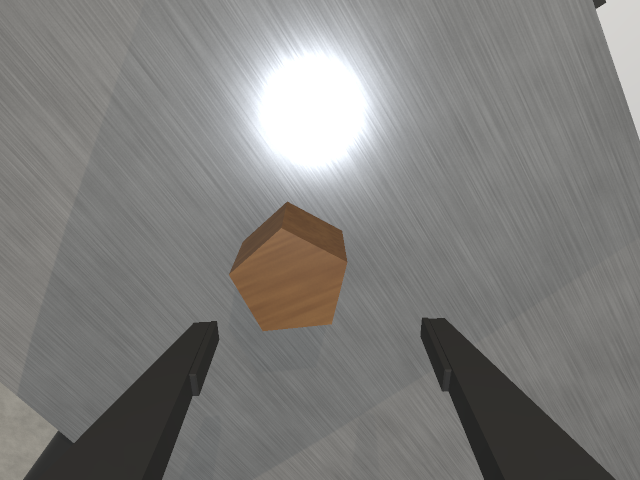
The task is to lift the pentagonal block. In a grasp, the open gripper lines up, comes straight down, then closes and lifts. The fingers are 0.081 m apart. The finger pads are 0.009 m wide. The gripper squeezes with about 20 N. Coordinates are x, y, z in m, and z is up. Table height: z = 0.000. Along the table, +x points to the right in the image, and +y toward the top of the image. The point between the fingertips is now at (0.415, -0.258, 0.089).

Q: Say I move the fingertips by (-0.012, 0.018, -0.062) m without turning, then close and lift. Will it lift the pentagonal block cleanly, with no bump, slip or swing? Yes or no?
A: No

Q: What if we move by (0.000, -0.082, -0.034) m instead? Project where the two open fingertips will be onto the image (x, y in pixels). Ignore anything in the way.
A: (245, 420) and (392, 417)

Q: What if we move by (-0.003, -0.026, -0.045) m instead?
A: (235, 323) and (390, 320)
